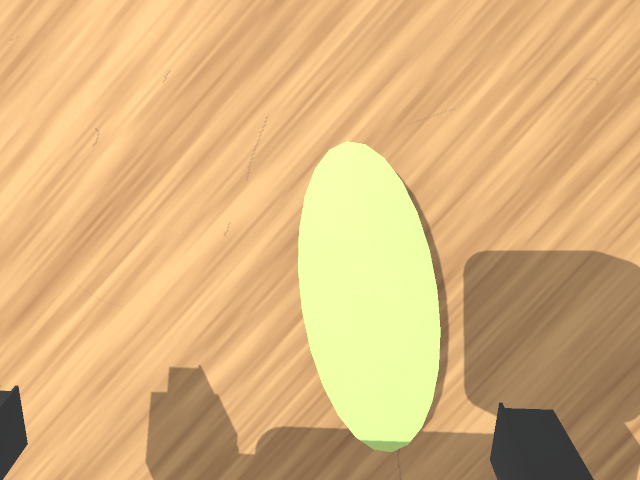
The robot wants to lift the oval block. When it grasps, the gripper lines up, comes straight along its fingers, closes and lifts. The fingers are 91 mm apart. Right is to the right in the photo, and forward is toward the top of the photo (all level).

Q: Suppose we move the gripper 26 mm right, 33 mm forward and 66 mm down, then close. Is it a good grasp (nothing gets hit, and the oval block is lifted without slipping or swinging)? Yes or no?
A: Yes
